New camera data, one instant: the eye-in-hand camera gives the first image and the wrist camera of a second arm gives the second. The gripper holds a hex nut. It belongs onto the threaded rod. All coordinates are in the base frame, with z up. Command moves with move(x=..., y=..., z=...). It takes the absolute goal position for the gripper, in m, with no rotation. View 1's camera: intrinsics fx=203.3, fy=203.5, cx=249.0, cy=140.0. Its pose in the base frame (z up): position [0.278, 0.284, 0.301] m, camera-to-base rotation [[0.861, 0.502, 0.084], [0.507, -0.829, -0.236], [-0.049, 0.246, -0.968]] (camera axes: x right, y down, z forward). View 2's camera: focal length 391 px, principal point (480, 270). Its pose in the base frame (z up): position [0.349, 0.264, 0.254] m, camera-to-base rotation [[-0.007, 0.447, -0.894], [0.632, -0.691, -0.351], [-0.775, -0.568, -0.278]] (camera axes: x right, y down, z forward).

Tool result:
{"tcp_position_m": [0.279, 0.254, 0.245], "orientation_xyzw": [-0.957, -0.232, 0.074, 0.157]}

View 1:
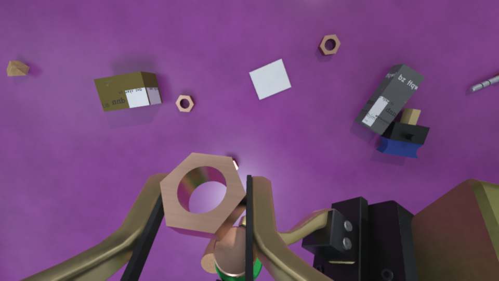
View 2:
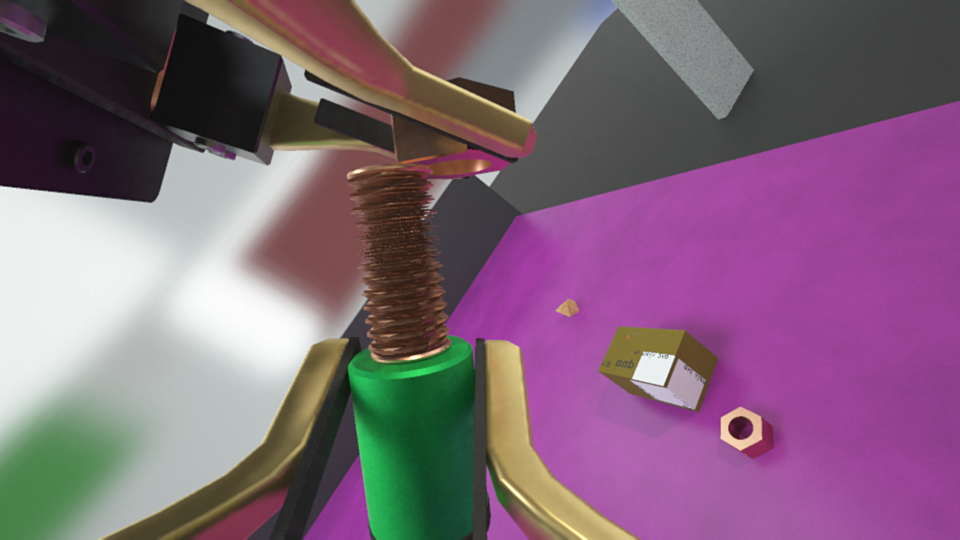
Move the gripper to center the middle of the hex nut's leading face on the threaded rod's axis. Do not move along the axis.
move(x=0.290, y=0.251, z=0.254)
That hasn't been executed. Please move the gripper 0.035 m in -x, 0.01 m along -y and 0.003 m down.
move(x=0.244, y=0.244, z=0.242)
